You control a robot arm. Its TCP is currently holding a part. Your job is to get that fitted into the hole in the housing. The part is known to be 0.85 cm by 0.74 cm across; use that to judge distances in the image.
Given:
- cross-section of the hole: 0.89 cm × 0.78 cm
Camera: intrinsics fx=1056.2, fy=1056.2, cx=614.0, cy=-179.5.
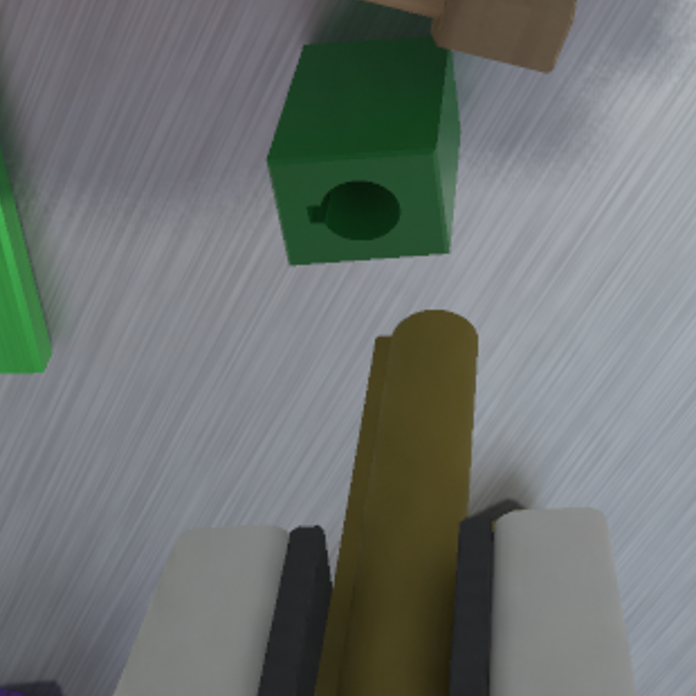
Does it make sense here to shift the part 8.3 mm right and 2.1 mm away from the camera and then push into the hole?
No. That move goes the wrong way. Tilt the part's tail end 3° away from the camera, pivoting on its tip. Twist it 3° counterclockwise, as seen from its tail end. Move the part 8.3 mm left and 2.1 mm away from the camera. Then guide it straight in.
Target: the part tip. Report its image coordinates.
(435, 339)
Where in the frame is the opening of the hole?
(360, 211)
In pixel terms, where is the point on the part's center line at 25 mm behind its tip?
(399, 666)
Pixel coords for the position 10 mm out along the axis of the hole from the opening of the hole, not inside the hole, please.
(343, 295)
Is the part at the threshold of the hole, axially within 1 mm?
no
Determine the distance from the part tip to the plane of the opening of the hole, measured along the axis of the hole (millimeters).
15.6 mm
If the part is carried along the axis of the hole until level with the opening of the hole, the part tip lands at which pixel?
(448, 203)
